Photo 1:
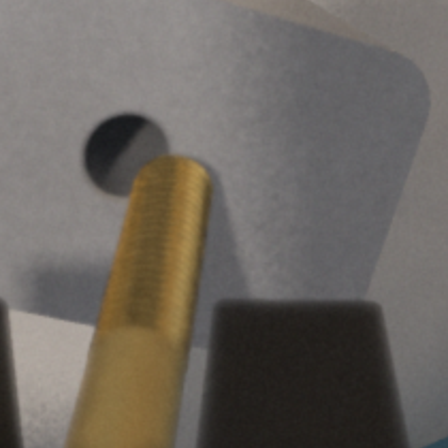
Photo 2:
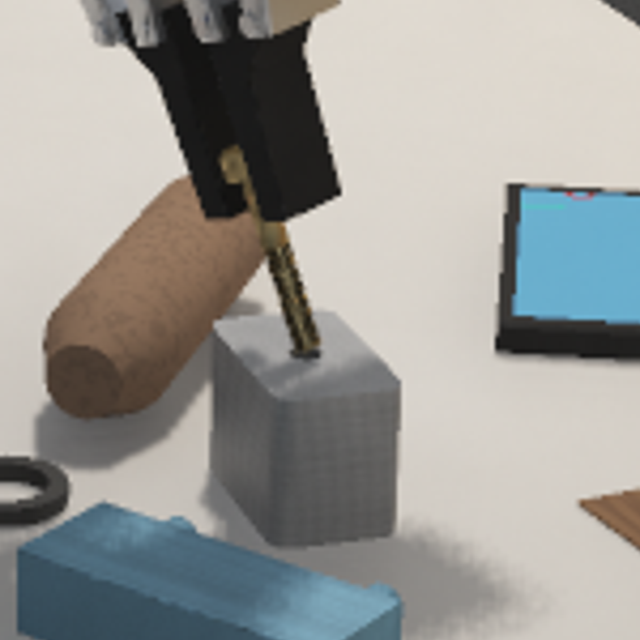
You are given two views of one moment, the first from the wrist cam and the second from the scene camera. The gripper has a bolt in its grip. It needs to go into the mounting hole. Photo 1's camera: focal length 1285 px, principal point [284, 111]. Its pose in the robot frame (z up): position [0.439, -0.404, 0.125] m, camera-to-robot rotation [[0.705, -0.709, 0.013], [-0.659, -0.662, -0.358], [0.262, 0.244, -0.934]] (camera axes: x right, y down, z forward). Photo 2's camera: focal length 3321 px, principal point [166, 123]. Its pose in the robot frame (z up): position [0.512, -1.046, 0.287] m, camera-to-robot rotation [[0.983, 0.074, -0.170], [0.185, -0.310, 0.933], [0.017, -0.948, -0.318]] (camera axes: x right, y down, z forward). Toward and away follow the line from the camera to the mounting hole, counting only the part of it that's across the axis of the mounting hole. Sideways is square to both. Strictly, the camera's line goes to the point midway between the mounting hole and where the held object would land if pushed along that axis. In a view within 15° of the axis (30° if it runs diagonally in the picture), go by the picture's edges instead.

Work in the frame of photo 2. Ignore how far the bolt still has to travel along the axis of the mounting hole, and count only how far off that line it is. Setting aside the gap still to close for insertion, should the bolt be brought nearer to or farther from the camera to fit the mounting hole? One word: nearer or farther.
farther
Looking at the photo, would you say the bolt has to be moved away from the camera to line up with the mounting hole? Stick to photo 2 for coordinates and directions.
Yes
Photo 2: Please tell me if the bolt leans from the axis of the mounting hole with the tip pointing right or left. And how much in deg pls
Right, 18.5 deg
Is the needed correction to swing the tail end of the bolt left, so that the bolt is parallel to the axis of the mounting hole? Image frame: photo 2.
No
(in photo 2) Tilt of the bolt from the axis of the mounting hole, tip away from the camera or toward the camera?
Toward
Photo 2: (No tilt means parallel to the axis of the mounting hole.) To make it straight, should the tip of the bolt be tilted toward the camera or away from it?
The tip should be tilted 6.1° away from the camera.
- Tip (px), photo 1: [173, 187]
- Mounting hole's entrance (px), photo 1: [128, 157]
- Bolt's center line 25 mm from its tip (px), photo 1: [130, 397]
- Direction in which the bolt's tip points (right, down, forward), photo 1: [0.02, -0.42, 0.91]
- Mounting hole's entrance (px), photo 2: [305, 352]
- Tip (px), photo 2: [307, 347]
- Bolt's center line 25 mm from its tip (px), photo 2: [271, 230]
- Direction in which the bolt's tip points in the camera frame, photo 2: [0.30, 0.94, 0.19]
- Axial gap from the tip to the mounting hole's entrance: 2.6 mm
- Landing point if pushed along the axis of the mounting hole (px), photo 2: [307, 359]
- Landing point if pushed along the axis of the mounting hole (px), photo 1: [167, 177]
